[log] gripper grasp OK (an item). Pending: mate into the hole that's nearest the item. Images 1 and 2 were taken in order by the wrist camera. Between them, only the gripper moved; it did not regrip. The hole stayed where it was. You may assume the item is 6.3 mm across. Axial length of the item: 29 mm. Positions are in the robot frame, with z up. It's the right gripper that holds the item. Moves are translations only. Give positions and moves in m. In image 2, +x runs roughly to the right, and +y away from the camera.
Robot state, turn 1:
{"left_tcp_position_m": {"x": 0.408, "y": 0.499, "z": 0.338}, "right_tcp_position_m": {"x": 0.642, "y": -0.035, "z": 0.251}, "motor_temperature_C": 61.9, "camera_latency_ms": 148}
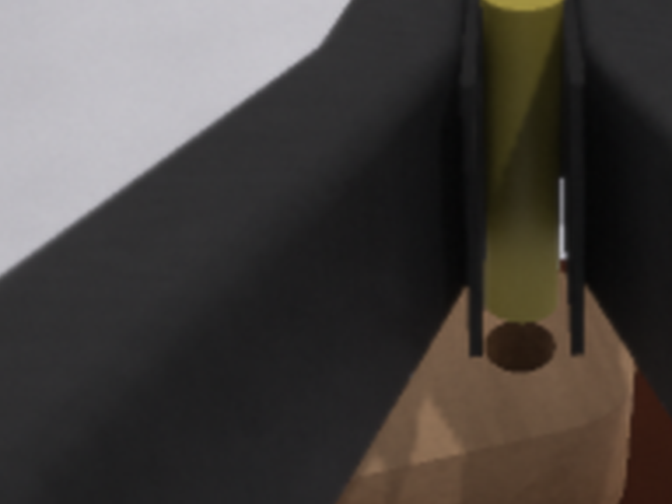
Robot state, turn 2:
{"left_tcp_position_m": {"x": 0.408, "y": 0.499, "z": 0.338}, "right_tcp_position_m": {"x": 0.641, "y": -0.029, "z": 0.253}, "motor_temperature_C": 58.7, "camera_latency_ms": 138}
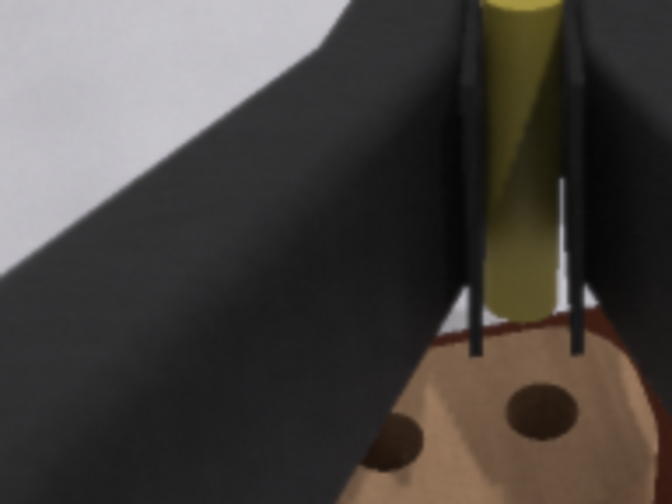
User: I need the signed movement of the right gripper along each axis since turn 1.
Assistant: {"x": -0.001, "y": 0.006, "z": 0.002}
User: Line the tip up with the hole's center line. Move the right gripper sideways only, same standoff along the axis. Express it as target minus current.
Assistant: {"x": 0.002, "y": -0.002, "z": 0.000}
